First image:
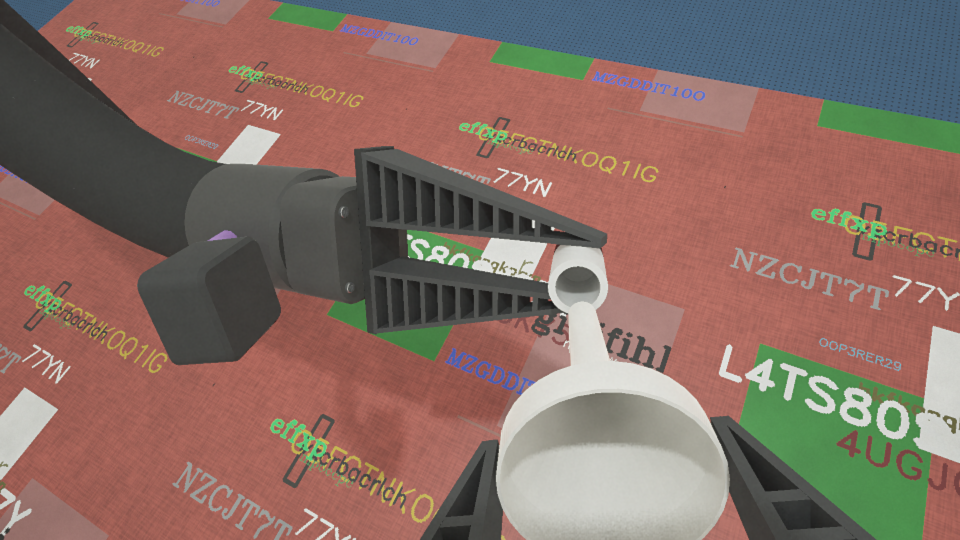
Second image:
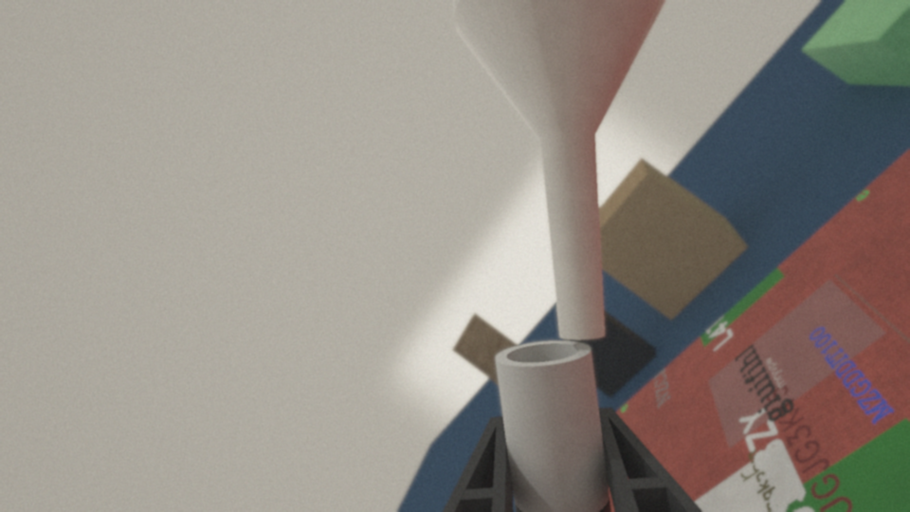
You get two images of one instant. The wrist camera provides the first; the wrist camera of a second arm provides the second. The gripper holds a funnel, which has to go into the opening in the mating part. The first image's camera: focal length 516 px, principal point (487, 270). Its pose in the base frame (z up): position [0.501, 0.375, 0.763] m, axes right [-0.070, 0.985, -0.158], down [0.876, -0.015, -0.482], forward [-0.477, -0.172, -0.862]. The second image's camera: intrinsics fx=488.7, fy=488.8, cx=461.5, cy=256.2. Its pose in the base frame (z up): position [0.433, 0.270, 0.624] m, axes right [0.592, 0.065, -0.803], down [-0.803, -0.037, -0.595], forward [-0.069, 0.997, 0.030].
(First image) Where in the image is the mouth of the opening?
(577, 287)
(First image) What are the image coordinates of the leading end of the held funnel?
(582, 314)
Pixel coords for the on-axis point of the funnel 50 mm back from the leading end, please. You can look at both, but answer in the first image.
(595, 397)
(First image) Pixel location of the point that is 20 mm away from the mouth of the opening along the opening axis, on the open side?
(577, 308)
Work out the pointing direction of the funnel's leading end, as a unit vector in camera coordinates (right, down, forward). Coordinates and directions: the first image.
[0.10, -0.35, 0.93]
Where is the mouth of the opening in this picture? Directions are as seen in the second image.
(542, 352)
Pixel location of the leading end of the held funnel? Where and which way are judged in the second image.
(582, 336)
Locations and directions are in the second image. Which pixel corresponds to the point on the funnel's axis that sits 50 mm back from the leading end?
(565, 106)
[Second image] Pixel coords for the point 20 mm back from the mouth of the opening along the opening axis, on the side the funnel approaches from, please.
(530, 260)
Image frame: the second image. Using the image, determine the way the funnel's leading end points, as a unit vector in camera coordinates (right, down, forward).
[0.07, 1.00, -0.02]
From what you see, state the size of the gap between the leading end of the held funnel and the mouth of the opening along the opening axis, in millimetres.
2.2 mm
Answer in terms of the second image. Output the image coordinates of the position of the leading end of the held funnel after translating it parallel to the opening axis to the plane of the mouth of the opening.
(583, 345)
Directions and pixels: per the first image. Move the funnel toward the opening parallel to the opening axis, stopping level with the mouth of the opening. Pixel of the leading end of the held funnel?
(582, 311)
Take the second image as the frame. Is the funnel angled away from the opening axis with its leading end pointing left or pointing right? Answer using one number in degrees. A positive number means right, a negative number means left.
-3
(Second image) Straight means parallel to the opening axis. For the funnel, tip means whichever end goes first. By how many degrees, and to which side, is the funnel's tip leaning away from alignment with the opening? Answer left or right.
3 degrees, left
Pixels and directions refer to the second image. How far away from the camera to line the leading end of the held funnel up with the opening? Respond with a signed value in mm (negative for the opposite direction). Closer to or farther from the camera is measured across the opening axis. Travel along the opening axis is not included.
-2.4
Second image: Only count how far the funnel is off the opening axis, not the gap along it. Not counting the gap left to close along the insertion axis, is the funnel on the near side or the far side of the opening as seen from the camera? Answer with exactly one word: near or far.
far
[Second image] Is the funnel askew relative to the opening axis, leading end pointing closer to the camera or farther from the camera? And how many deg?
Closer, 4 degrees
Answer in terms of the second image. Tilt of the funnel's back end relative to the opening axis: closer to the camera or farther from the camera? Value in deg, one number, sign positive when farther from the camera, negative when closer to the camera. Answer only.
+4
